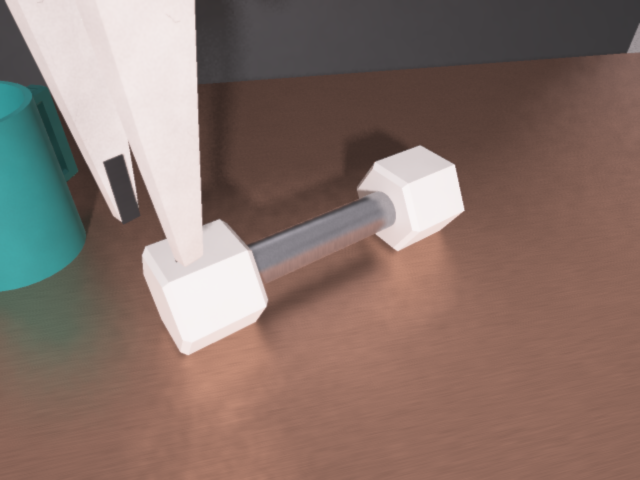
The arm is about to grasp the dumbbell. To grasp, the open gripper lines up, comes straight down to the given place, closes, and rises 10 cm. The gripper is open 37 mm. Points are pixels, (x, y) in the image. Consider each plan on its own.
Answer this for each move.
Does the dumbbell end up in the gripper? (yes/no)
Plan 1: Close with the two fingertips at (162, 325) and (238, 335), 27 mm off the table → no
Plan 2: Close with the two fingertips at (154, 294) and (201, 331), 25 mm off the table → no
